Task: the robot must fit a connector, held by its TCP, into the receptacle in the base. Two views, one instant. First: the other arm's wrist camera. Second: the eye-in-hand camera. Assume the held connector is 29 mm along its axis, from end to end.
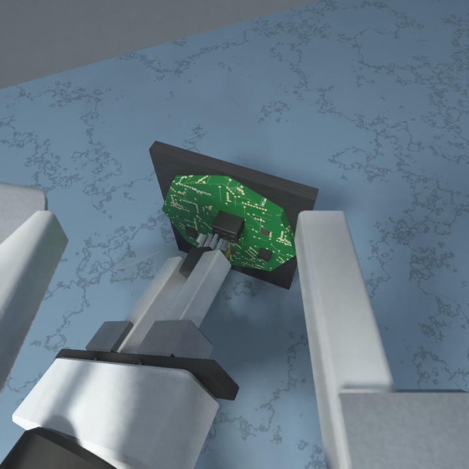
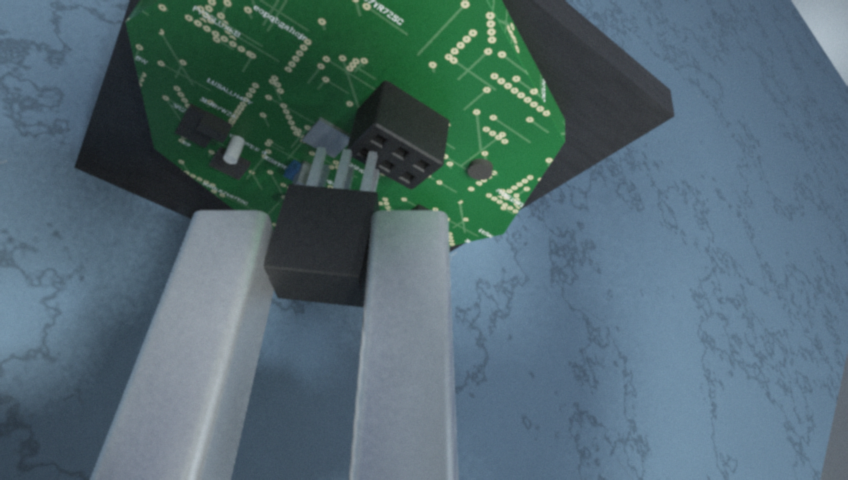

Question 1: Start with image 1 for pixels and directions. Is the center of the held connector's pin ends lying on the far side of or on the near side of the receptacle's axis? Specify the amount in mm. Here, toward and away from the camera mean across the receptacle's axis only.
7.3 mm to the far side

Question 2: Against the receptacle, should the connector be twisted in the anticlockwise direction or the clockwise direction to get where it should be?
clockwise

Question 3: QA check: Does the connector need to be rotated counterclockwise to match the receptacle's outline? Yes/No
No

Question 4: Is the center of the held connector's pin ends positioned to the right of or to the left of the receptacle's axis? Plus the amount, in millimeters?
5.2 mm left

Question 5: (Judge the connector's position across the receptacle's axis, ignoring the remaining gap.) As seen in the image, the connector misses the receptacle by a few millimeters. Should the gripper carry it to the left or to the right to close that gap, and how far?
To the right, 5.2 mm
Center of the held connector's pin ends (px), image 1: (213, 237)
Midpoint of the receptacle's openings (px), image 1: (224, 234)
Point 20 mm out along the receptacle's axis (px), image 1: (210, 262)
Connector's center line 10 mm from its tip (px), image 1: (206, 250)
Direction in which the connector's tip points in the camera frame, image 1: [0.37, -0.78, 0.50]
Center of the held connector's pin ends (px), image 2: (349, 160)
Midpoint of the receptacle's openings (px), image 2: (394, 159)
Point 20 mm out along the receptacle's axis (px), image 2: (377, 243)
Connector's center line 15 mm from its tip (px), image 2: (333, 221)
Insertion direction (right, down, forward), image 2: [0.12, -0.82, 0.55]
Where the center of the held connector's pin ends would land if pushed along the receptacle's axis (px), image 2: (350, 156)
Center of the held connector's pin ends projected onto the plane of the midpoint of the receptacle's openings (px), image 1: (214, 235)

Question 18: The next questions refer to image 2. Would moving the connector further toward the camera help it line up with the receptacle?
Yes

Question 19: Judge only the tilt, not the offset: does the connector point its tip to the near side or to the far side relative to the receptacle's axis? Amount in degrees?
0 degrees
